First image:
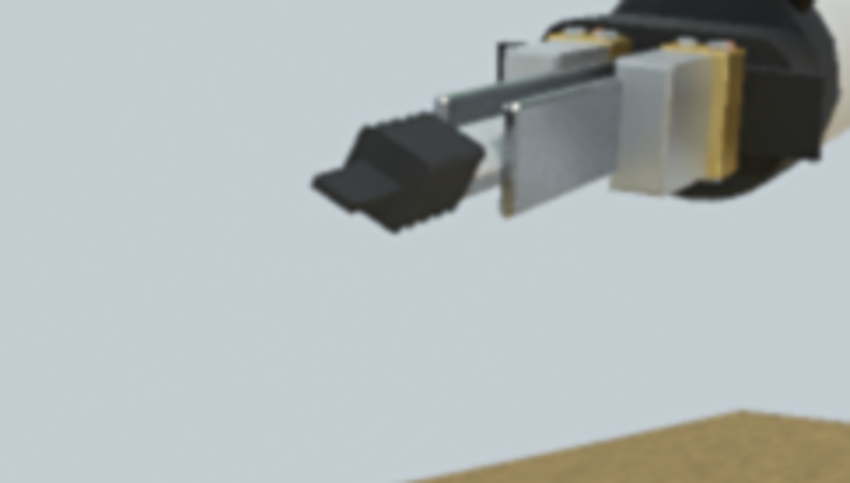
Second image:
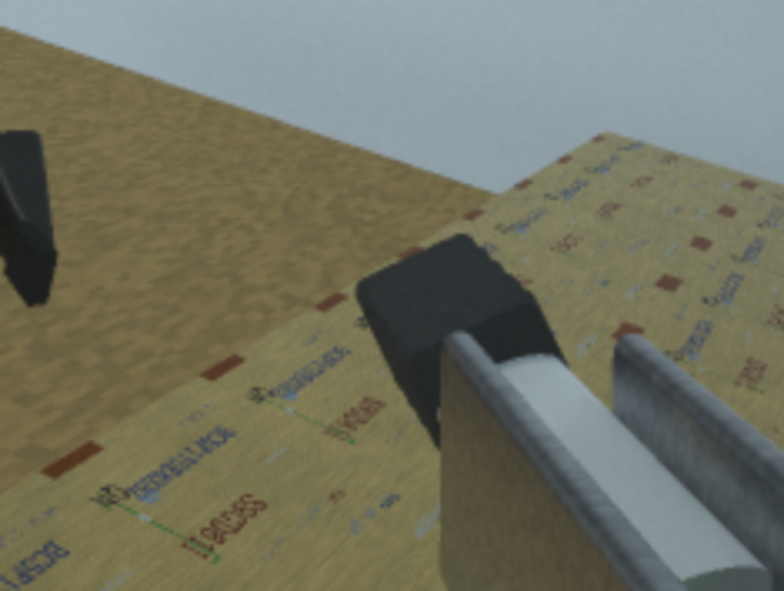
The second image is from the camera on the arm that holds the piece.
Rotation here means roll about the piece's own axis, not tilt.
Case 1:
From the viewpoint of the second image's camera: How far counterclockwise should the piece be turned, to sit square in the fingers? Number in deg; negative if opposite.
-26

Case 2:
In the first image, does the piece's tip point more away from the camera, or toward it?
toward

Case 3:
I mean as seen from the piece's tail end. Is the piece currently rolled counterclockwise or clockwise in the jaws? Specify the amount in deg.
counterclockwise, 26 deg

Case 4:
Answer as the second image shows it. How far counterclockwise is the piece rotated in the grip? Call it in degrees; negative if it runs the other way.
26
